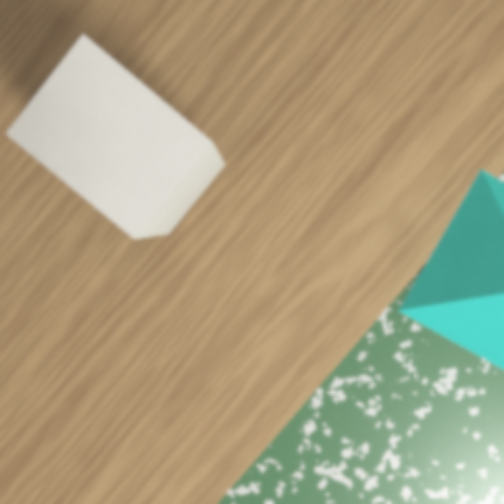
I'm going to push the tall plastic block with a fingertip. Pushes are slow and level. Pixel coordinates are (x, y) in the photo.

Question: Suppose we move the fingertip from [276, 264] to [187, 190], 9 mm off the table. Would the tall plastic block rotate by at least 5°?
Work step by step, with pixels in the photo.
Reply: In the photo, it goes mostly left.
The center of mass is at [133, 151]. Projected to the push's height, it's at [146, 158].
The push's line passes through the center of mass.
Pushing left, through the center of mass, slides it with almost no turn.
Answer: No
